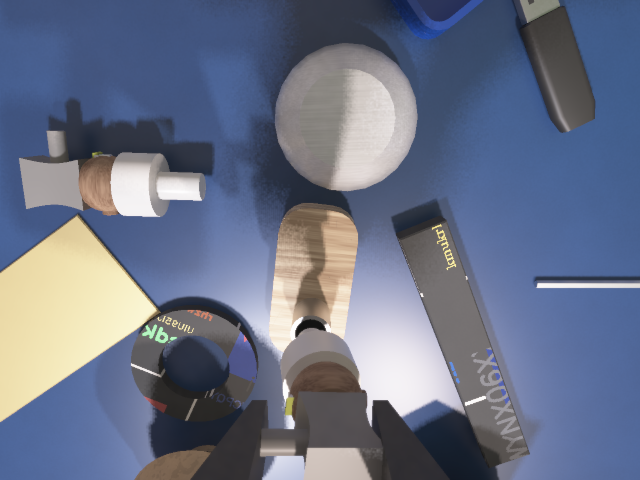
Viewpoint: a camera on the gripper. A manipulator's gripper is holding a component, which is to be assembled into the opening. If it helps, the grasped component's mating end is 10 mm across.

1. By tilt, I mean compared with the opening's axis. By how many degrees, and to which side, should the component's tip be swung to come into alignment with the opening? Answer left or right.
8 degrees, right
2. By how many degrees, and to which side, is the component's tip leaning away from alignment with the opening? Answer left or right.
8 degrees, left
